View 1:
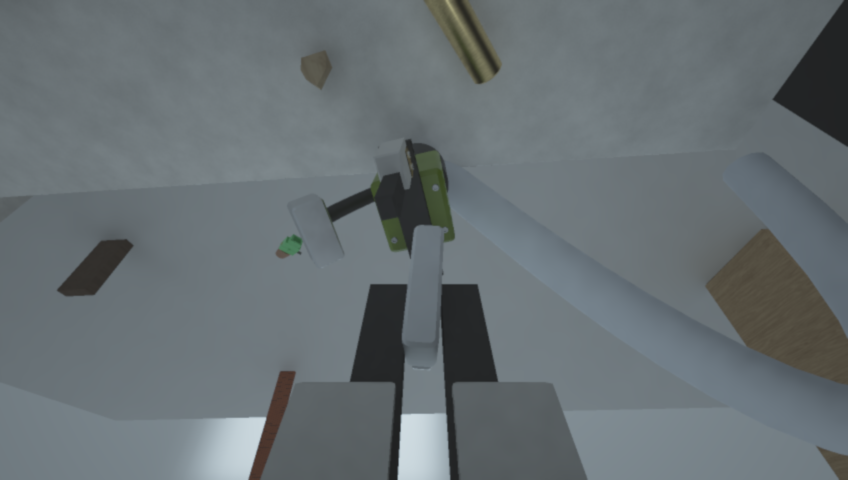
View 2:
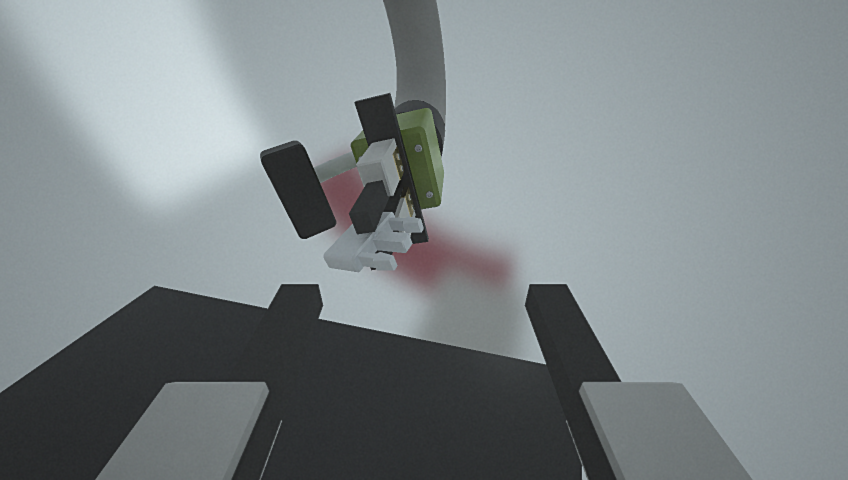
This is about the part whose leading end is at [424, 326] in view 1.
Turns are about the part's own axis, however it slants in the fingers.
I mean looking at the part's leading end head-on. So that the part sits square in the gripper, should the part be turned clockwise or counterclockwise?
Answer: Clockwise
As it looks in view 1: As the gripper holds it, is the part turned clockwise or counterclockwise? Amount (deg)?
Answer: Clockwise, 4°
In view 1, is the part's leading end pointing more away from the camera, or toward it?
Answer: Away
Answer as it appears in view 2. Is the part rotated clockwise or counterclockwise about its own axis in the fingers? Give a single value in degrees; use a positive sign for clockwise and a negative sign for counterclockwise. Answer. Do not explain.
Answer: -4
